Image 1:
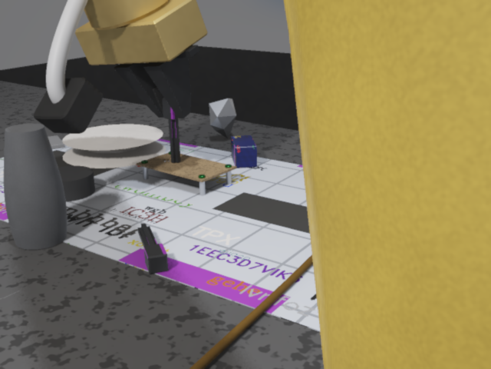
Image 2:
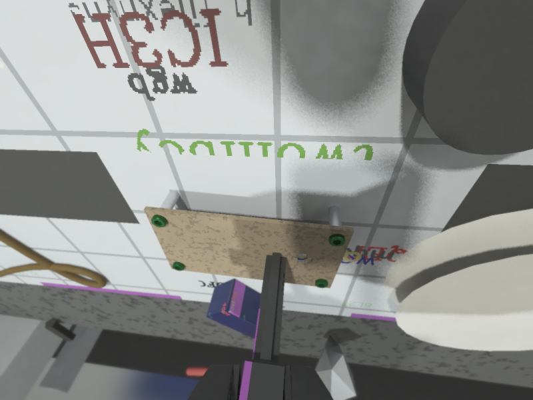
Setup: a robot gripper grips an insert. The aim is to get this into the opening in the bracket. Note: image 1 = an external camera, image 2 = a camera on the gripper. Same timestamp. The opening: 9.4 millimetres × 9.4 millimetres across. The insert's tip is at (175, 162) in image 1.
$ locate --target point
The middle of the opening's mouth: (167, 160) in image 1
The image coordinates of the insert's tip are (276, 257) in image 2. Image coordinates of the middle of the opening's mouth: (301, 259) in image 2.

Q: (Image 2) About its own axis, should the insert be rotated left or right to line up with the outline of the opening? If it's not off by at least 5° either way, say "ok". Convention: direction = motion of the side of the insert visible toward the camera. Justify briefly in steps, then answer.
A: Across its tip, its midline runs from (267, 256) to (285, 258)
Matched to the opening, that would run from (267, 256) to (285, 258)
So it's rolled about 0°
Final answer: ok
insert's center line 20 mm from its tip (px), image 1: (174, 142)
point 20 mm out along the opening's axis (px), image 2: (300, 302)
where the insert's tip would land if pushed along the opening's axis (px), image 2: (276, 257)
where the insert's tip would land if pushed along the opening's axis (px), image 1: (176, 162)
